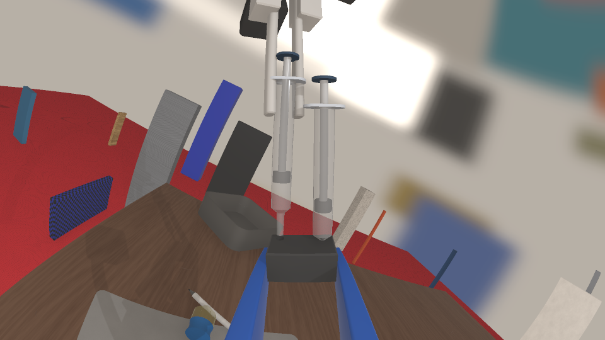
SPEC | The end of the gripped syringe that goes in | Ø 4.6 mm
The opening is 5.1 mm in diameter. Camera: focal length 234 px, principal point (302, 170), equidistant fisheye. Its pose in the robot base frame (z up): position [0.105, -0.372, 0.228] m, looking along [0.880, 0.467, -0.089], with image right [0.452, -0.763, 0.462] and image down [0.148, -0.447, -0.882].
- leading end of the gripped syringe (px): (280, 234)
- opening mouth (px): (280, 238)
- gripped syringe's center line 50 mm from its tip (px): (282, 150)
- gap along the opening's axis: 2.0 mm
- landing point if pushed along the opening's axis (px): (280, 237)

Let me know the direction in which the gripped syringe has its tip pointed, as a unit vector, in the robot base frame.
[0.22, -0.36, -0.91]

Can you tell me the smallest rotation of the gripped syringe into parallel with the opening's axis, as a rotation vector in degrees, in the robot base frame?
[-1, -4, 2]

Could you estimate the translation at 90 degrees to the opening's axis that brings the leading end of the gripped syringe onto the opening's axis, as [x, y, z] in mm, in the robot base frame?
[-0.9, -0.6, 0.0]

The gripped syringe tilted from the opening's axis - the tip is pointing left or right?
left

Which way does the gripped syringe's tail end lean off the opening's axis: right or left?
right

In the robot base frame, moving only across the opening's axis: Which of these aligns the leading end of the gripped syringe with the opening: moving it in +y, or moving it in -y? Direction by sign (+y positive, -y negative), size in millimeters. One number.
-0.6

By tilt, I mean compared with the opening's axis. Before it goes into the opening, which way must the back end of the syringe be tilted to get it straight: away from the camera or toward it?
The back end must be tilted 3° toward the camera.

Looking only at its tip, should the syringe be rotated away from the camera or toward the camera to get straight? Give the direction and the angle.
Away from the camera, 3°
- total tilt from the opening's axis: 4°
